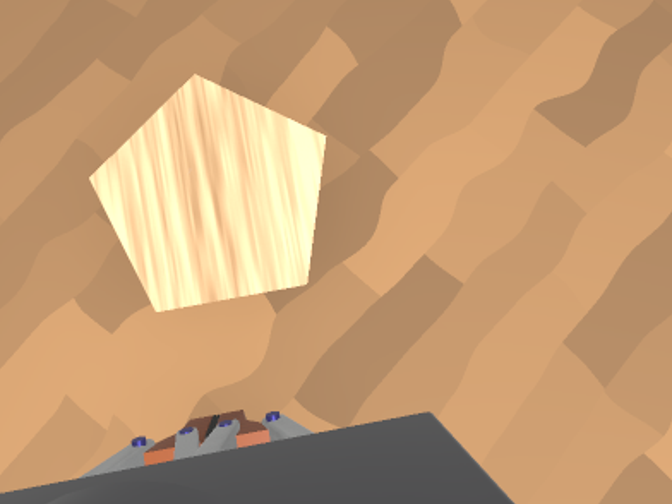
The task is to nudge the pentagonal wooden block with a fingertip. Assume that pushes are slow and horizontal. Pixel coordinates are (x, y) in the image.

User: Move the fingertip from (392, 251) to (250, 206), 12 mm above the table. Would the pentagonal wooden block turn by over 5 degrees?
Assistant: No.
